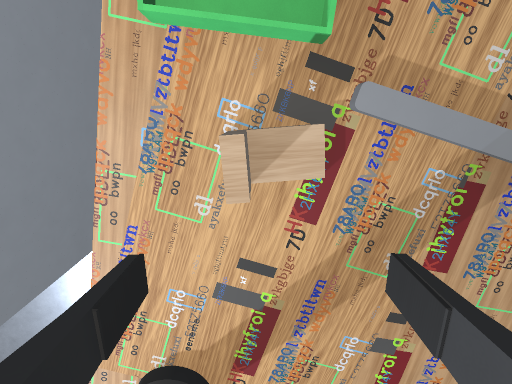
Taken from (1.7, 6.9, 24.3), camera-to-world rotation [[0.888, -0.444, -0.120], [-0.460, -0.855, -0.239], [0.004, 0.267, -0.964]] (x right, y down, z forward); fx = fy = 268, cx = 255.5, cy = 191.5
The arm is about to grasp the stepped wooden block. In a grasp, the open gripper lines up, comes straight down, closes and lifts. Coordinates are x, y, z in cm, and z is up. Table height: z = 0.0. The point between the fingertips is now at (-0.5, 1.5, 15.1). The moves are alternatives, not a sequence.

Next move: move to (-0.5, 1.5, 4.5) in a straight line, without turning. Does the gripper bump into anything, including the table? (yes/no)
no

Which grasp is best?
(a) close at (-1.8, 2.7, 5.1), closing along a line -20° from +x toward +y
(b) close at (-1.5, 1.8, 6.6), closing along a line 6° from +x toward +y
(a)

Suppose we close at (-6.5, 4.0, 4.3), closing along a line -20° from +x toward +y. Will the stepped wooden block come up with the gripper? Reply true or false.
false

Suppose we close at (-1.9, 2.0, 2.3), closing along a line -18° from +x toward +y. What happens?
It's held firmly, and lifts cleanly.

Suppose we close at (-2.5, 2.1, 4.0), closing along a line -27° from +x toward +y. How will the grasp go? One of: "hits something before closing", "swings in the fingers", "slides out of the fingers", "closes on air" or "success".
success

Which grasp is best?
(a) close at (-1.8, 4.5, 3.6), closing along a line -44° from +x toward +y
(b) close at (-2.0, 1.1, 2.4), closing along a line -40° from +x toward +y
(a)

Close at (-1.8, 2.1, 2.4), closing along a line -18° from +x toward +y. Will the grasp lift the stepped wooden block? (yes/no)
yes

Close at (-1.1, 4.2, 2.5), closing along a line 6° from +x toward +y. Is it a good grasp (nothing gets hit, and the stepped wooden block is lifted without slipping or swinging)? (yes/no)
yes

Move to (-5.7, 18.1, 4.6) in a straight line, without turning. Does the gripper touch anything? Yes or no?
No
